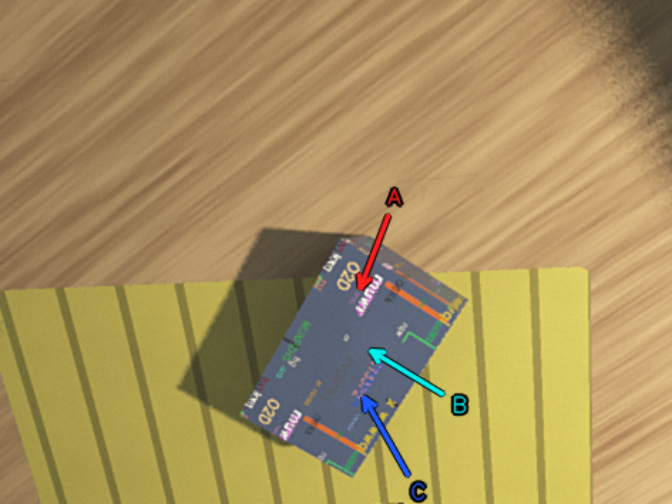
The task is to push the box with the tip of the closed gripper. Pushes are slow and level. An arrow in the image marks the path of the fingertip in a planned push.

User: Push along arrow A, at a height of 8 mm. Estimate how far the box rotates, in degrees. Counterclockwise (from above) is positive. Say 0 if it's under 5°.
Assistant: 14
